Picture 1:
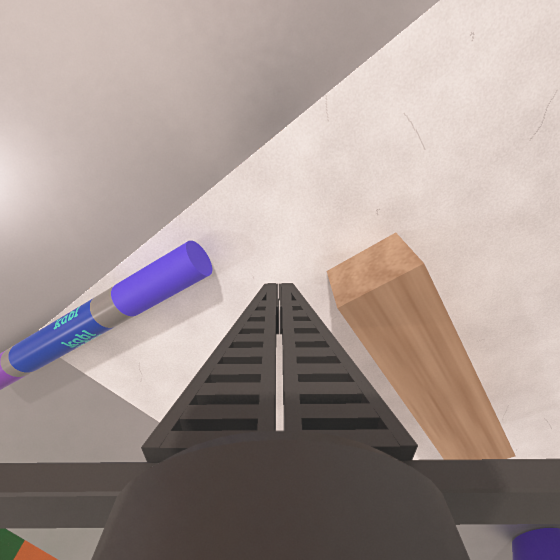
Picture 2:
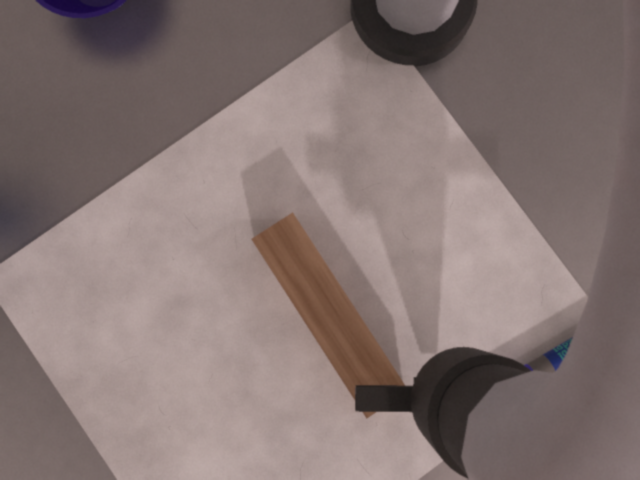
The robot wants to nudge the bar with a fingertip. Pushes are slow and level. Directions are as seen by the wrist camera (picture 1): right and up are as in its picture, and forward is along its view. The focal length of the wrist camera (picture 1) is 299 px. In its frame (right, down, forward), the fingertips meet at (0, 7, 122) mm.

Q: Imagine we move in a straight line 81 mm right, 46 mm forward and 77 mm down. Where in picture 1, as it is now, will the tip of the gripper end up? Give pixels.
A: (423, 429)

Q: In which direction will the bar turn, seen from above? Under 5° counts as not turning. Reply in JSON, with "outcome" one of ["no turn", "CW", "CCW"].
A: {"outcome": "no turn"}
